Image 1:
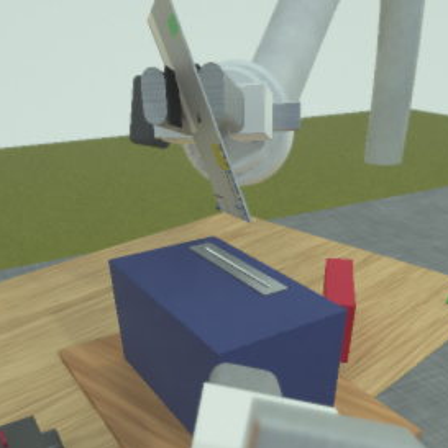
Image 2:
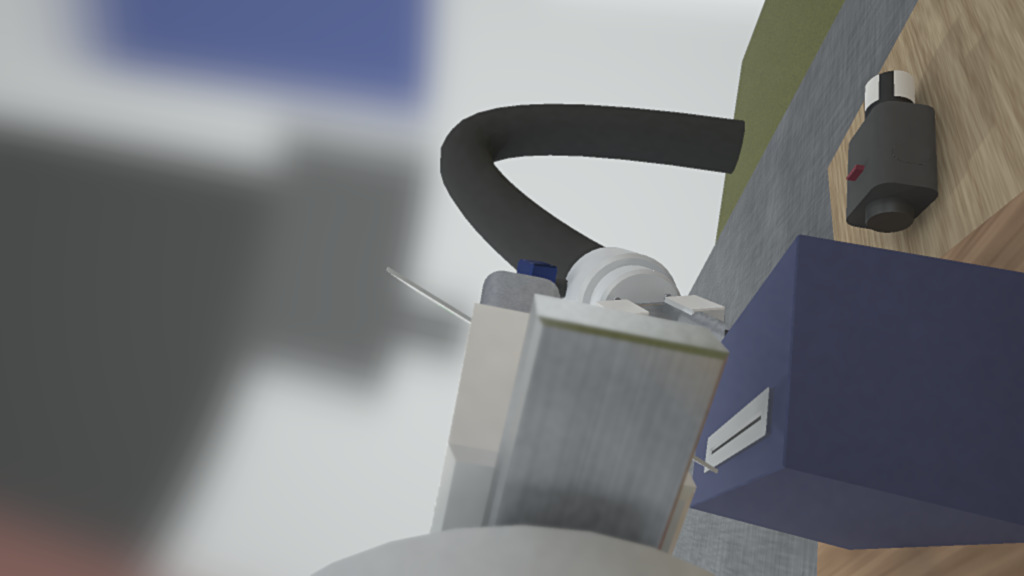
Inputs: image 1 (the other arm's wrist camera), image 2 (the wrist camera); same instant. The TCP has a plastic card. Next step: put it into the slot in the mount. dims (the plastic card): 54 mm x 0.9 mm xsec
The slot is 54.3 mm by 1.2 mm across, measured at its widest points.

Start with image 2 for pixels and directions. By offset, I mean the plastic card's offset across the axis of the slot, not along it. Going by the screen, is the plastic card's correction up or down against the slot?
The correction is up on the screen.
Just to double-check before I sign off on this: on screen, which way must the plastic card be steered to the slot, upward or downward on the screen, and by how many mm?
Upward, 6.8 mm
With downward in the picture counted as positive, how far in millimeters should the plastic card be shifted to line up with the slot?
-6.8 mm
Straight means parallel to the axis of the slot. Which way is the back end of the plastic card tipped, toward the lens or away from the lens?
Toward the lens
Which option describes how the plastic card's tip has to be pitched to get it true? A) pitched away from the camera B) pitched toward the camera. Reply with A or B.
B
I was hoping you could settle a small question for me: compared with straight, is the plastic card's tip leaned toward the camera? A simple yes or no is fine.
No
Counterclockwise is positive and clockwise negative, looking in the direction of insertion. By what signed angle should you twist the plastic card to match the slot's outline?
+16.2°
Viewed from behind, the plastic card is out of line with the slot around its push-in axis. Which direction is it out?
Clockwise
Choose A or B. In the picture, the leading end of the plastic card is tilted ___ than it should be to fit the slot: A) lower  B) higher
A
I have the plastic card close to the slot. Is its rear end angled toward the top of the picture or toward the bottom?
Top
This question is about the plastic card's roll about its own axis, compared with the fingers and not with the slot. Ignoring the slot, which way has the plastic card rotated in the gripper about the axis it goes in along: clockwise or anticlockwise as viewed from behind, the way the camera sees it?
anticlockwise
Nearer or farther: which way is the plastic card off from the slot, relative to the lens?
Nearer
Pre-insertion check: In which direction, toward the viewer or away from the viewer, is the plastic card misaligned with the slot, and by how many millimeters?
Toward the viewer, 16.8 mm
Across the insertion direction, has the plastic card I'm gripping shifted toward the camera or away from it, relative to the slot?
It has shifted toward the camera.
